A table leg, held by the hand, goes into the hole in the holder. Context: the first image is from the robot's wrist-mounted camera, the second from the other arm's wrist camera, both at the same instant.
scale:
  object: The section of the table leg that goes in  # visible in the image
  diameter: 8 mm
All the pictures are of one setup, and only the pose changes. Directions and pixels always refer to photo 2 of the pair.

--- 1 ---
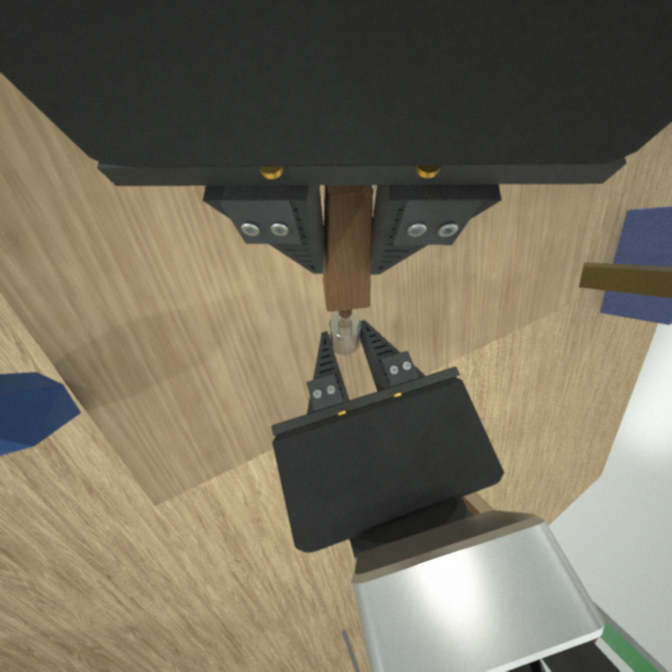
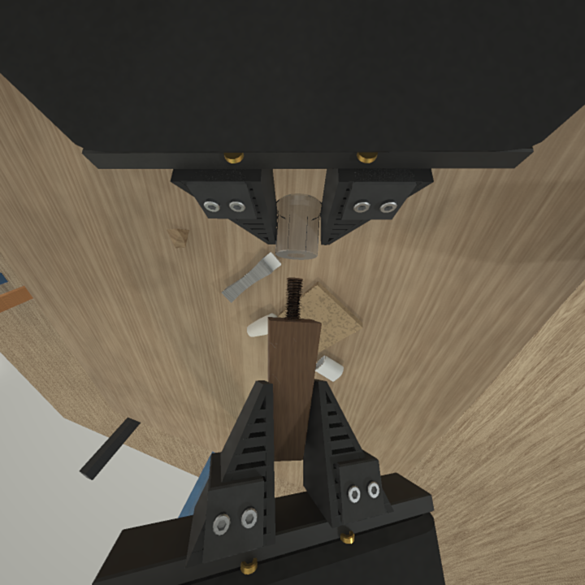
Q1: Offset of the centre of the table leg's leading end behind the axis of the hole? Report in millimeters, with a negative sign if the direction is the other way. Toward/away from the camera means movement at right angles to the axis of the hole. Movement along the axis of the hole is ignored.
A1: 0.0

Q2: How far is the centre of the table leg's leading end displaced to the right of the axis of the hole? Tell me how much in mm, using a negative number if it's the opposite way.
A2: 0.0
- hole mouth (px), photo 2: (296, 255)
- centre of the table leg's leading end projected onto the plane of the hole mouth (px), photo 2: (296, 255)
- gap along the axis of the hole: 10.8 mm

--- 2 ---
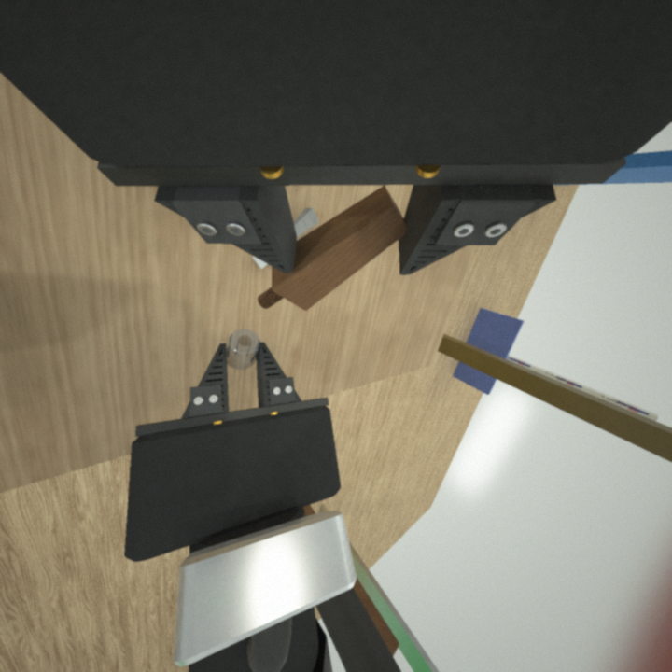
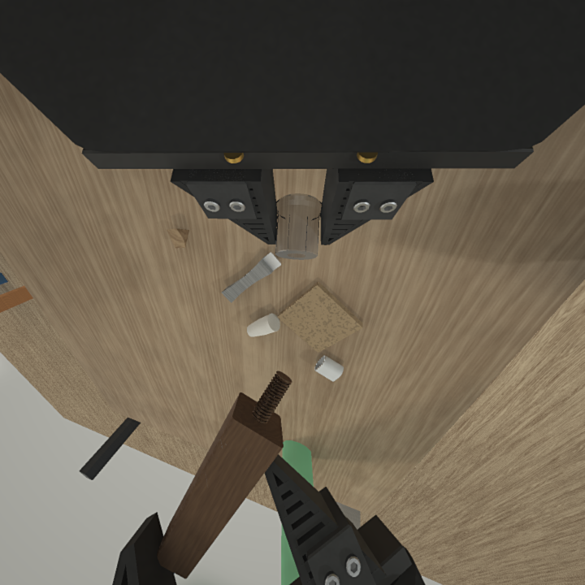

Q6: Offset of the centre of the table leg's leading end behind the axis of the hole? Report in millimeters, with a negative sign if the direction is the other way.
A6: -7.2

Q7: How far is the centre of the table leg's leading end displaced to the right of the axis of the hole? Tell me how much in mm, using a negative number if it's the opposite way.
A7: -2.0
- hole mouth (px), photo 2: (296, 255)
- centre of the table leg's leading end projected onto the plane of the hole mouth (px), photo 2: (292, 251)
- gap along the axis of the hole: 52.7 mm

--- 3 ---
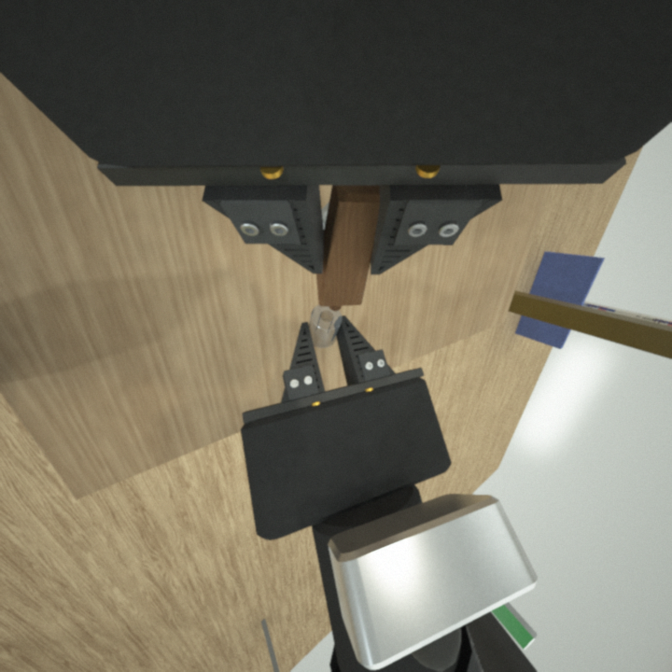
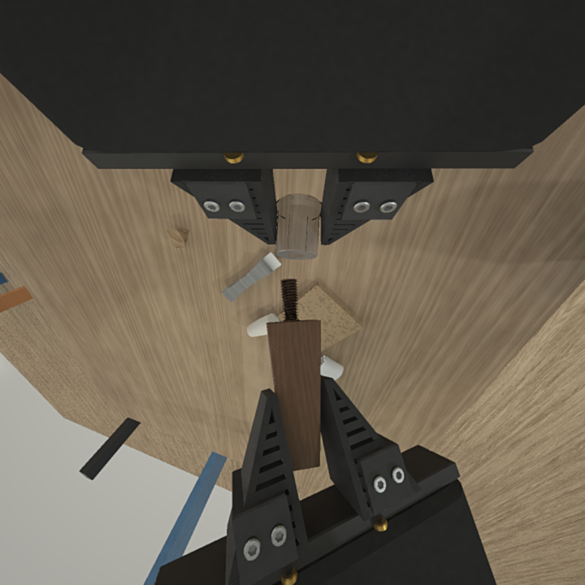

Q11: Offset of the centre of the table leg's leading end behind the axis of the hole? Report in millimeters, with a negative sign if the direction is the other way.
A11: -0.2

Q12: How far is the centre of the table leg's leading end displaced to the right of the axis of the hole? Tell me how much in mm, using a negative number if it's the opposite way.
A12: -2.9
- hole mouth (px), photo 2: (296, 255)
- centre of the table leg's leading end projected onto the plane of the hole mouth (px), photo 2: (290, 255)
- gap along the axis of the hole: 11.6 mm
